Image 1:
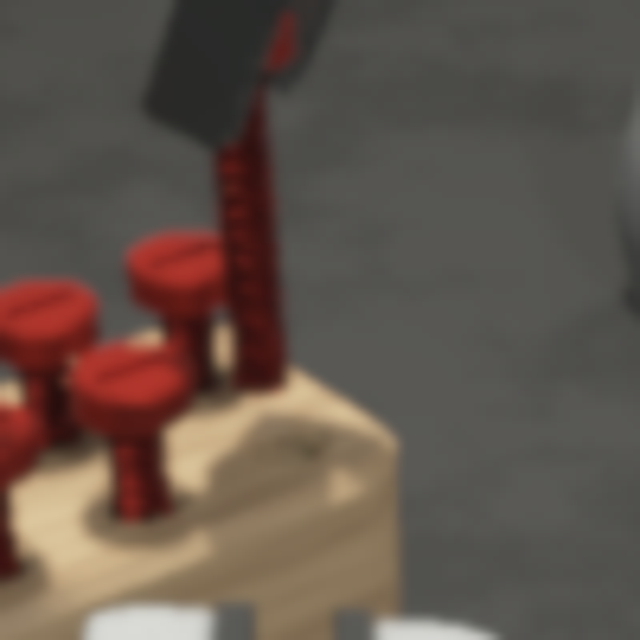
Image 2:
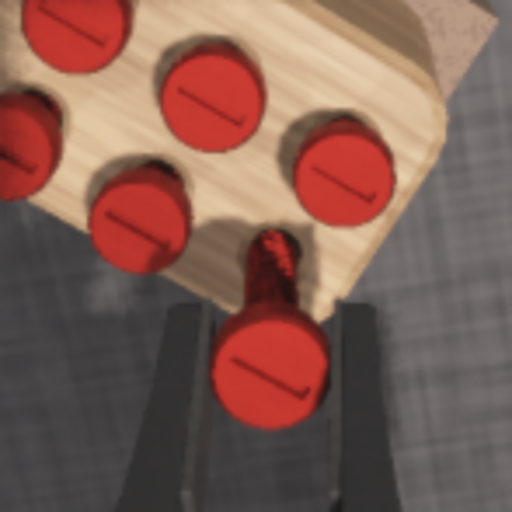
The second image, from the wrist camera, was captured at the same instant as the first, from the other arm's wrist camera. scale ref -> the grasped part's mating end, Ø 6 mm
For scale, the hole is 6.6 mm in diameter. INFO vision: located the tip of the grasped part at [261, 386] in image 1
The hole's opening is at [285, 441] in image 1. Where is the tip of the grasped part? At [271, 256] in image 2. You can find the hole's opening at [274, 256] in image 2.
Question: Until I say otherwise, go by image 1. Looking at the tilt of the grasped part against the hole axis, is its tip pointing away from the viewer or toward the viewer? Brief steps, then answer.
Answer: Tip at [261, 386]
20 mm back along its center line: [244, 189]
If it were straight, that would be at [251, 195]
The difference has a component of 7.4 px away from the viewer
At about 4.49 px/mm, that's 7.4 / 4.49 = 1.6 mm
Its rear end leans asin(1.6 / 20) = 5° that way, so its tip points toward the viewer
Answer: Toward

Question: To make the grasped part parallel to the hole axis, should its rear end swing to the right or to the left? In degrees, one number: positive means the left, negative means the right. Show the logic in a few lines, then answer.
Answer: Tip at [261, 386]
20 mm back along its center line: [244, 189]
If it were straight, that would be at [251, 195]
The difference has a component of 7.1 px to the left
At about 10.96 px/mm, that's 7.1 / 10.96 = 0.6 mm
Its rear end leans asin(0.6 / 20) = 2° that way, so its tip points to the right
Answer: -2

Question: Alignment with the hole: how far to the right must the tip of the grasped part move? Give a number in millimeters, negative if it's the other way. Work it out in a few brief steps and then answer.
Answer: Tip at [261, 386], hole at [285, 441]
Gap along the axis ≈ 5.6 mm
Pushed straight in, it lands at [263, 437]
Its miss has a component of 21.4 px to the left
Scale that way ≈ 10.38 px/mm
Offset = 21.4 / 10.38 = 2.1 mm
Answer: +2.1

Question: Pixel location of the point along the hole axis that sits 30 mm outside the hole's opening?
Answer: [272, 155]

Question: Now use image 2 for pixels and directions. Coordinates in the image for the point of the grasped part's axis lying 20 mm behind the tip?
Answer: [271, 313]

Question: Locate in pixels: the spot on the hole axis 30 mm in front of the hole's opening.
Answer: [257, 362]

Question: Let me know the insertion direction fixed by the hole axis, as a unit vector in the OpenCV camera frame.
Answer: [0.00, -0.35, 0.94]

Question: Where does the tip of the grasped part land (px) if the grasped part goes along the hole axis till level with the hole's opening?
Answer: [274, 239]
